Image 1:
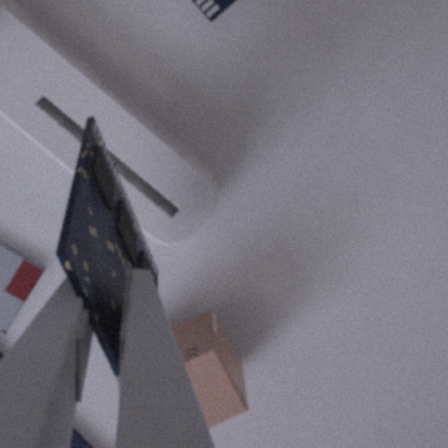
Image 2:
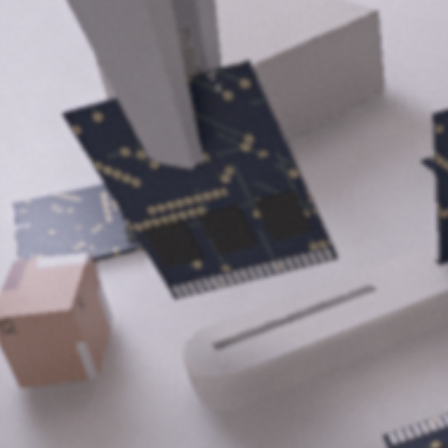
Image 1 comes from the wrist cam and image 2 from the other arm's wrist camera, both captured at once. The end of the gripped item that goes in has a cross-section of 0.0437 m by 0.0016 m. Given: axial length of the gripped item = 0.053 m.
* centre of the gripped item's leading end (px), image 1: (124, 197)
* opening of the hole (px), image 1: (108, 157)
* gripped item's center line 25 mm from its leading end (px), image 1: (118, 259)
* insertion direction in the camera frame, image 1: [0.03, -0.16, 0.99]
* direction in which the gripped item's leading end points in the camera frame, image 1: [-0.01, -0.41, 0.91]
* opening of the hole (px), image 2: (297, 315)
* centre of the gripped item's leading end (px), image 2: (256, 279)
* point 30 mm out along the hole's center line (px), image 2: (280, 220)
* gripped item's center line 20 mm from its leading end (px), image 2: (221, 212)
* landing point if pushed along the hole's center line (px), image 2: (265, 323)
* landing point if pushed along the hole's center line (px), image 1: (129, 182)

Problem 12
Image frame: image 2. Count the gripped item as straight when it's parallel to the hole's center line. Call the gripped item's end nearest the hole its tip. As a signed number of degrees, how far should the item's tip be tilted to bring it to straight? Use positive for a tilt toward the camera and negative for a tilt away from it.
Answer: -7°

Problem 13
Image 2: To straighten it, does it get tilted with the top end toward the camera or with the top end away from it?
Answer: Top toward

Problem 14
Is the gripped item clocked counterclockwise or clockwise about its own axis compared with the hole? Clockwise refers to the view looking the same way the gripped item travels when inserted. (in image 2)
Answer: clockwise

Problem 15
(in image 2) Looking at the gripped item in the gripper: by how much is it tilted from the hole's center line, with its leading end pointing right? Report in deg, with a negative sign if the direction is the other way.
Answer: 14

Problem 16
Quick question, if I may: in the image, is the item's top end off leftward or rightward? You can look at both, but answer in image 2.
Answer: It is off 14° leftward.

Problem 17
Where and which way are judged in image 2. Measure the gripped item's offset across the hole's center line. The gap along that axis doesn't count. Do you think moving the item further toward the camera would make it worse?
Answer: Yes

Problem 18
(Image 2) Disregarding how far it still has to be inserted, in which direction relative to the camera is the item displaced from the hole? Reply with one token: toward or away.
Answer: toward

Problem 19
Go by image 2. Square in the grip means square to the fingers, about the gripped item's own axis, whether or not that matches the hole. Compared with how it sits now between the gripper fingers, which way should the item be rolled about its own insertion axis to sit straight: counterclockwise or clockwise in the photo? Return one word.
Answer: clockwise
